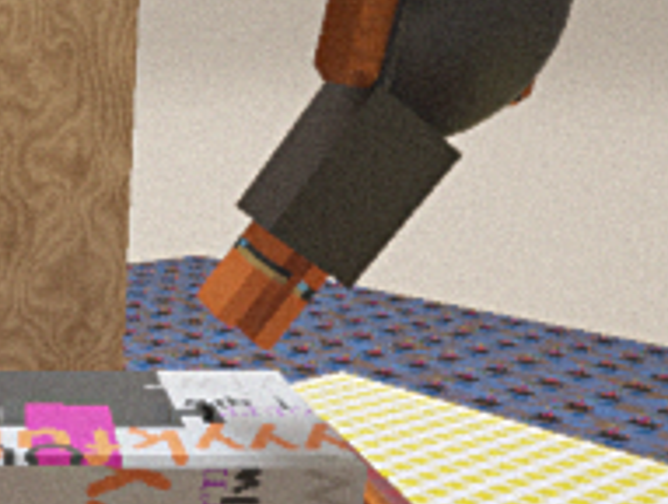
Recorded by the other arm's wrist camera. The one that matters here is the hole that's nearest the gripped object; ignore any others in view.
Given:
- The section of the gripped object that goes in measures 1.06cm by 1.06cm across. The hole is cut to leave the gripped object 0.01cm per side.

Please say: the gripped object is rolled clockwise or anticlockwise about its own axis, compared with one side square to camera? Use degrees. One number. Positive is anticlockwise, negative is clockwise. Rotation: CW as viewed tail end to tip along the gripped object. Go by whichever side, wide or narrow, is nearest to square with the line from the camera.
28
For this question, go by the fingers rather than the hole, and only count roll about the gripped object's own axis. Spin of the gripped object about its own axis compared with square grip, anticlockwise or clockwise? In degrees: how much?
Clockwise, 25 degrees
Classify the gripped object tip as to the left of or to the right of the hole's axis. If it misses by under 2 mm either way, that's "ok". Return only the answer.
Right
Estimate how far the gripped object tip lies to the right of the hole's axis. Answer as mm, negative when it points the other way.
5.9
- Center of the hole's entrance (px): (185, 412)
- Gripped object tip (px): (230, 323)
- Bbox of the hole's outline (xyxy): [147, 401, 225, 423]
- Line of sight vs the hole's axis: 72 degrees
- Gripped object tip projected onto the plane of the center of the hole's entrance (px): (224, 409)
